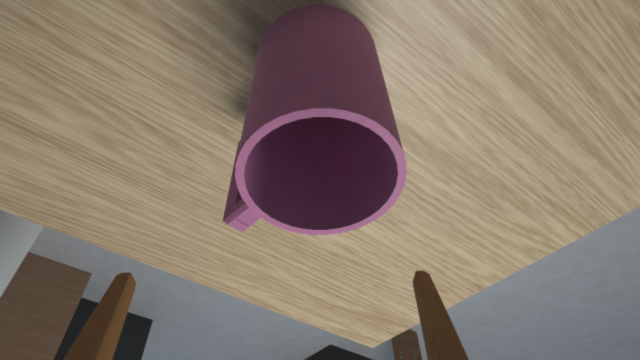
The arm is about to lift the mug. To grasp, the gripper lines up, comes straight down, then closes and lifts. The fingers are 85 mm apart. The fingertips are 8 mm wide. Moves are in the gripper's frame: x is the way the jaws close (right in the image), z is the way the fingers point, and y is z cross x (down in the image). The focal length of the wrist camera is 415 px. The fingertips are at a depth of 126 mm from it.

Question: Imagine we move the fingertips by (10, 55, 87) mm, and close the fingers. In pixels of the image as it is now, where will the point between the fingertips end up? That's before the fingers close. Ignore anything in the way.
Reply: (308, 199)

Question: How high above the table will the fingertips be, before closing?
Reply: 59 mm

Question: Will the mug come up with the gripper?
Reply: No.
